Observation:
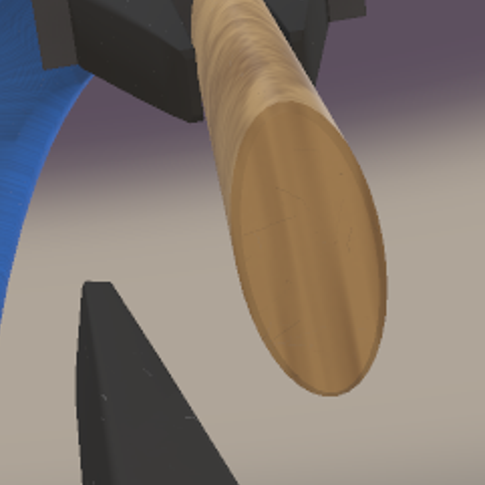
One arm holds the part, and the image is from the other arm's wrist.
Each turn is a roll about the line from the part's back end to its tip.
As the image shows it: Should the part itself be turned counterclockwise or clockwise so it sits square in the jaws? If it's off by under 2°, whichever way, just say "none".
Clockwise

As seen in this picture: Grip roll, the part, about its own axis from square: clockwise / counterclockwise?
Counterclockwise
